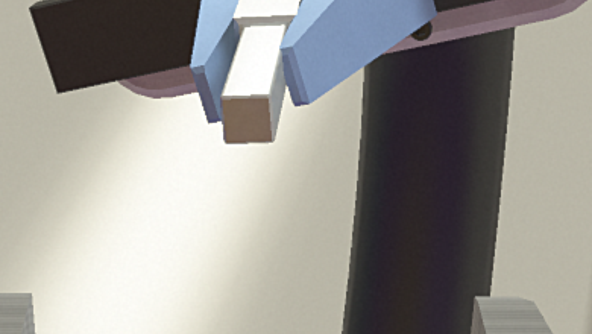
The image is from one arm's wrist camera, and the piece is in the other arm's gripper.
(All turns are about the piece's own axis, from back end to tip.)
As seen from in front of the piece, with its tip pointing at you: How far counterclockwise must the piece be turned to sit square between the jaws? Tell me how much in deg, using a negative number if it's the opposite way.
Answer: 12

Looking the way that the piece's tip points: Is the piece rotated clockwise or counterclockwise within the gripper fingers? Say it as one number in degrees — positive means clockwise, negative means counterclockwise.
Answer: -12

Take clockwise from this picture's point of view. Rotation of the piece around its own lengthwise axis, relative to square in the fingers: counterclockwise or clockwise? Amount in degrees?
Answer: 12° clockwise

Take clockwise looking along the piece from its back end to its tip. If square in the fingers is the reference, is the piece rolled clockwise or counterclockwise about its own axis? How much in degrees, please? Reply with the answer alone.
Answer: 12° counterclockwise
